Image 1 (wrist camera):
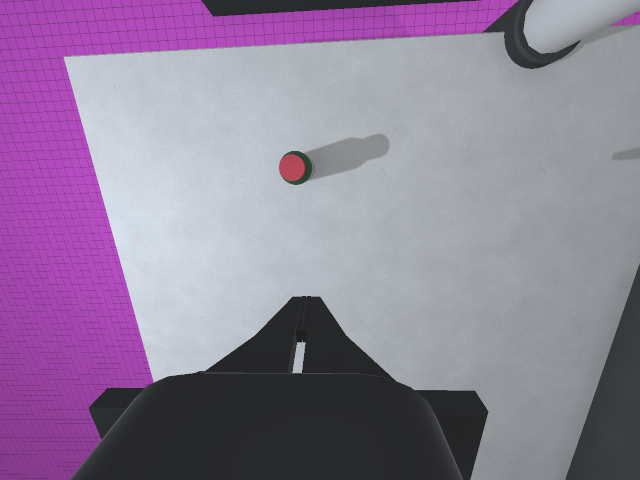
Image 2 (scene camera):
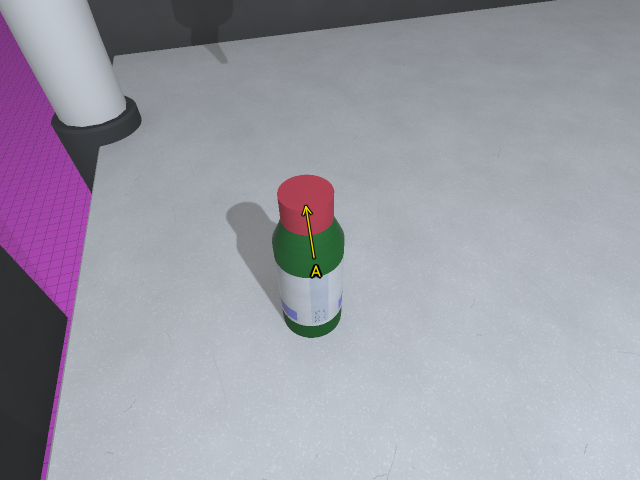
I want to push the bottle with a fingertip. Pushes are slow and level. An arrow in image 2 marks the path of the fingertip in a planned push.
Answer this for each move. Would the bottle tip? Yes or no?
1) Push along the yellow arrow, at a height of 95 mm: Yes
